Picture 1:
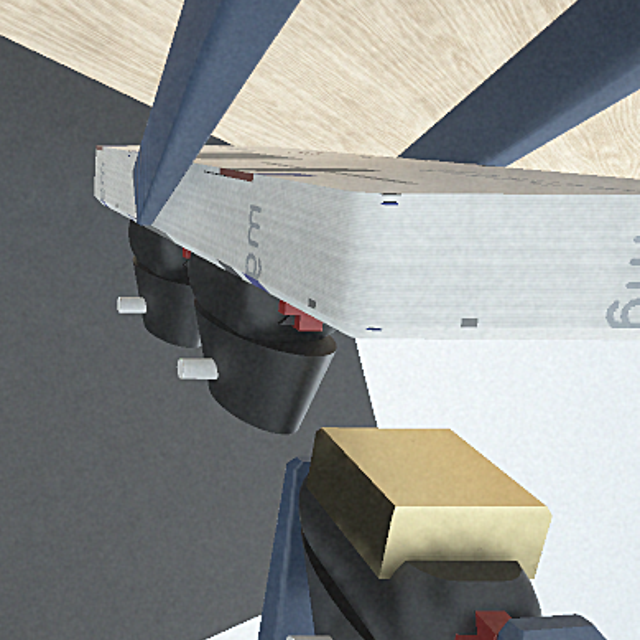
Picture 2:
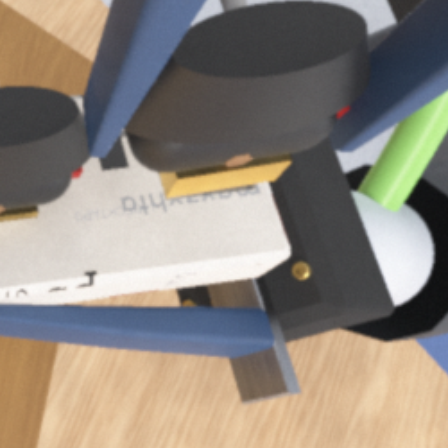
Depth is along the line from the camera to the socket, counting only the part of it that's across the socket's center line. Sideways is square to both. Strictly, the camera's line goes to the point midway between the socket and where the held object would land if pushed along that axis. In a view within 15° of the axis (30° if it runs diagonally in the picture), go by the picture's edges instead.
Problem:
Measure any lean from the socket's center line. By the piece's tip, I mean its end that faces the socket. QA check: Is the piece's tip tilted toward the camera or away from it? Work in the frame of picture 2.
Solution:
The tip is tilted 5° away from the camera.

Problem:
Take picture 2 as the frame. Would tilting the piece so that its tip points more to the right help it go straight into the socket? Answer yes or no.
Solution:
no

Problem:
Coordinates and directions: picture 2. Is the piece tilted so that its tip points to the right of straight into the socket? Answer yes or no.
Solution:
yes

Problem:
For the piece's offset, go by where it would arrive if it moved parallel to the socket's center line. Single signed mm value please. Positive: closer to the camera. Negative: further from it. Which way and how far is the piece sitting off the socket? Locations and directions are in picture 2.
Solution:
14

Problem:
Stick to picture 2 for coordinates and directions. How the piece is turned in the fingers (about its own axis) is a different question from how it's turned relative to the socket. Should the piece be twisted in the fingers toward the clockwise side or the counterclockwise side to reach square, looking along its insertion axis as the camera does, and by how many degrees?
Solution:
the clockwise side, 6 degrees

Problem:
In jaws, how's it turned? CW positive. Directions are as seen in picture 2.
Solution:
-6°
